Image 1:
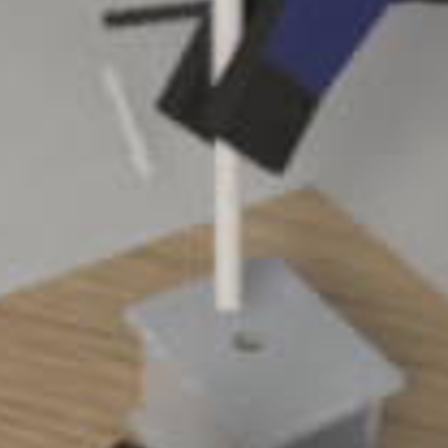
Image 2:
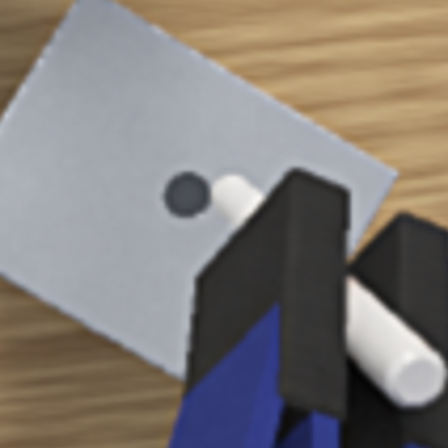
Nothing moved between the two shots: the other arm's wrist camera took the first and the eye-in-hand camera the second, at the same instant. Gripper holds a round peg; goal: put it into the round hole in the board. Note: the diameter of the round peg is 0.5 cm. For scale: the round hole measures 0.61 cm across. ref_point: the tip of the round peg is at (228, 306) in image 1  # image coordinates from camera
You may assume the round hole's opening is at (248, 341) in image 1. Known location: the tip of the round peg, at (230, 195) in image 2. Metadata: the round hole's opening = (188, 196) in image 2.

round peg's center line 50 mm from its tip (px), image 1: (228, 53)
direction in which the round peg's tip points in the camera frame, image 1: [0.01, 0.90, 0.44]
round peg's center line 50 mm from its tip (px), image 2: (364, 328)
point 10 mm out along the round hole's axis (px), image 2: (195, 201)
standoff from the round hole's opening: 8 mm
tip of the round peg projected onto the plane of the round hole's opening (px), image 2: (223, 191)
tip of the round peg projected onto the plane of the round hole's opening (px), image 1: (227, 335)
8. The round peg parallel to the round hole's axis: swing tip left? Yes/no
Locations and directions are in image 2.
no
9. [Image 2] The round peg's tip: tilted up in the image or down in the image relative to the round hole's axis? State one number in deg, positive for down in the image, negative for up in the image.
-10
